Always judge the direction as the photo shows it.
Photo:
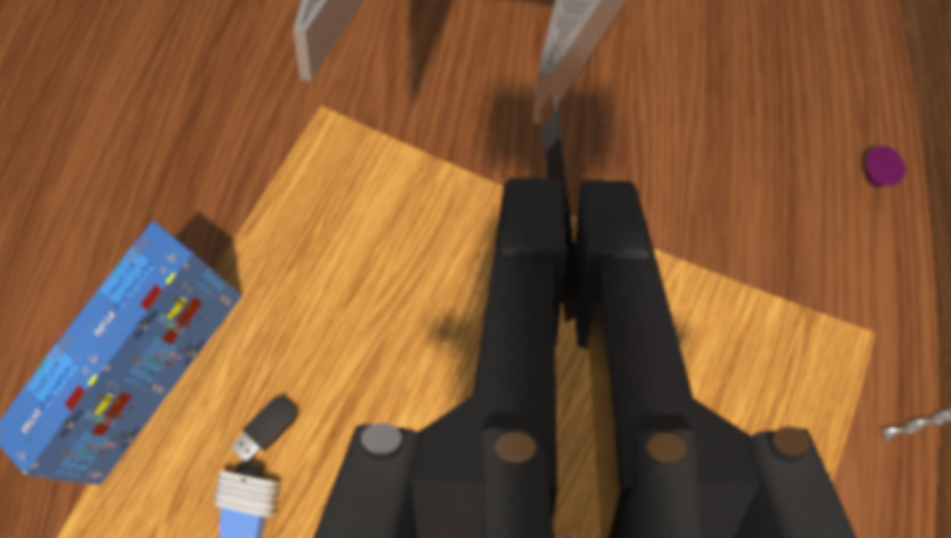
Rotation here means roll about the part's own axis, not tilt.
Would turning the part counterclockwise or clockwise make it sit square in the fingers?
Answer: Counterclockwise
